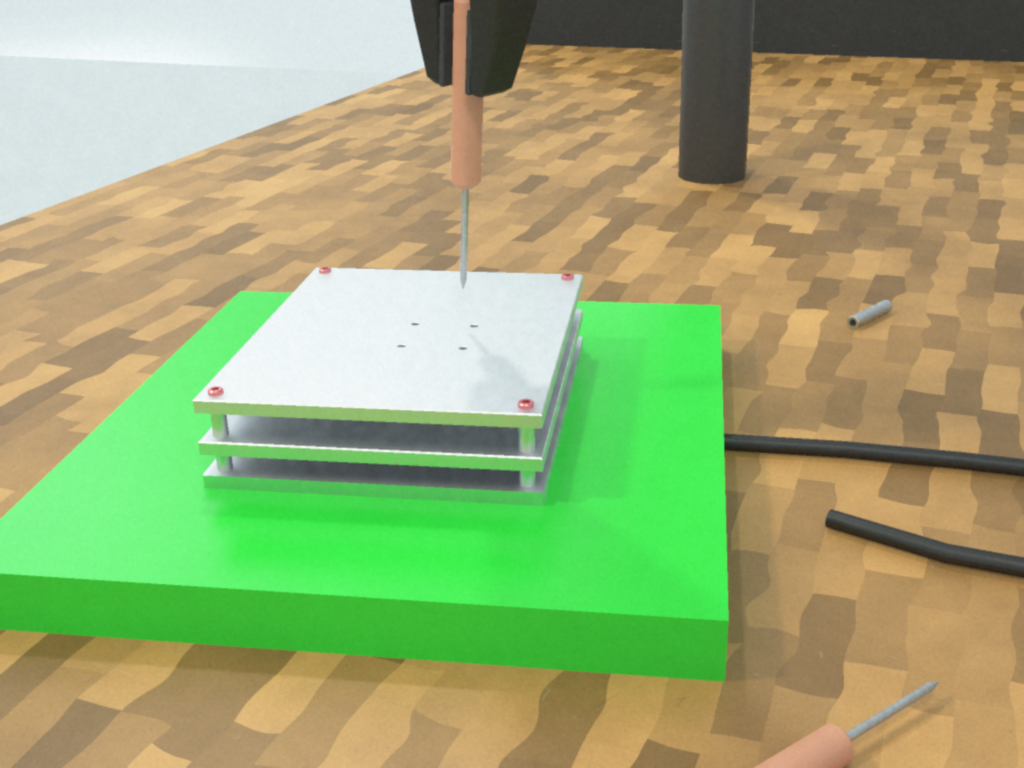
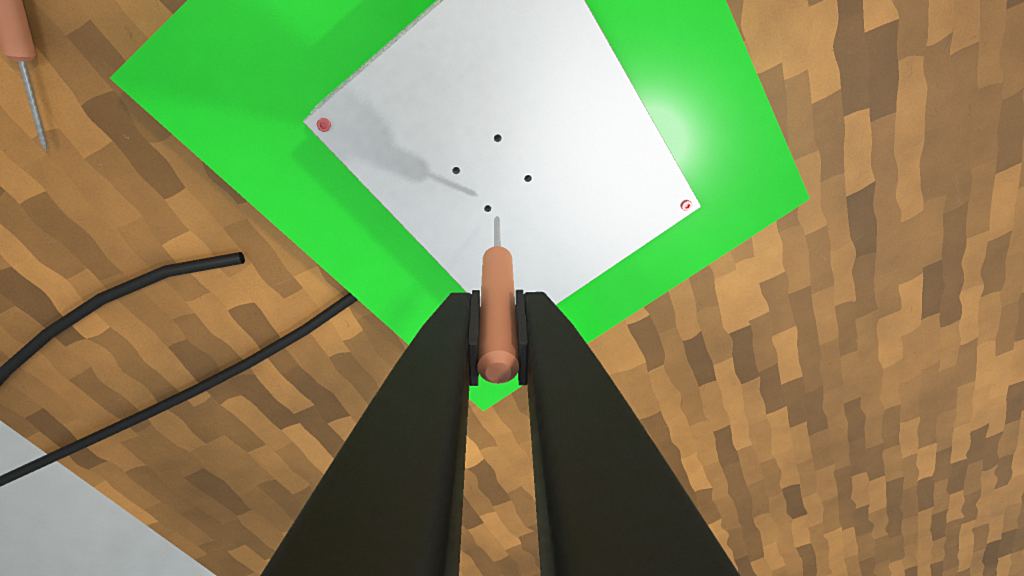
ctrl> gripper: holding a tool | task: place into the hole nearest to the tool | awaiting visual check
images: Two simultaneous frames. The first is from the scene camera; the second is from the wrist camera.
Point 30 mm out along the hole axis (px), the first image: [471, 244]
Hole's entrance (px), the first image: [474, 325]

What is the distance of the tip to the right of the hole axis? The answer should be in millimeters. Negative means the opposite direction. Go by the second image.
3.0

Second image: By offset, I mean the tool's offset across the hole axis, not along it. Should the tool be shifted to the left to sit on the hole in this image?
Yes
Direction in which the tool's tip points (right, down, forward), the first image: [-0.04, 0.88, 0.48]
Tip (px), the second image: [497, 216]

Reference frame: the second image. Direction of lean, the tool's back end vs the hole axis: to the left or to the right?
Left

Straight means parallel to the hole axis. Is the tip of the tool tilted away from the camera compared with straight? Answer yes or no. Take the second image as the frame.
yes
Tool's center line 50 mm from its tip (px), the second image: [497, 274]
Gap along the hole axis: 13.7 mm

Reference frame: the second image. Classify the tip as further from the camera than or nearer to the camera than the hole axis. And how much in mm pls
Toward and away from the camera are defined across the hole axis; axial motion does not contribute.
Nearer, 1.7 mm
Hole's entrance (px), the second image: [487, 208]
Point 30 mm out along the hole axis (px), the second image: [495, 238]
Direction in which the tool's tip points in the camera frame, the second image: [-0.03, -0.49, 0.87]
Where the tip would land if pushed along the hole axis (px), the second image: [493, 203]
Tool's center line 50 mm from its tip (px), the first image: [466, 150]
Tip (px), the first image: [463, 289]
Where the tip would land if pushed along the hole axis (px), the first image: [464, 325]

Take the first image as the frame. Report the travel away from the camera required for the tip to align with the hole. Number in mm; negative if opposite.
-0.3

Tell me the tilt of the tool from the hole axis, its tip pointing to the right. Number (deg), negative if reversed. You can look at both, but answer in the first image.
-3

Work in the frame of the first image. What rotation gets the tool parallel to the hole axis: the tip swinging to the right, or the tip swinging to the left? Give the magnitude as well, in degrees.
Right, 3 degrees
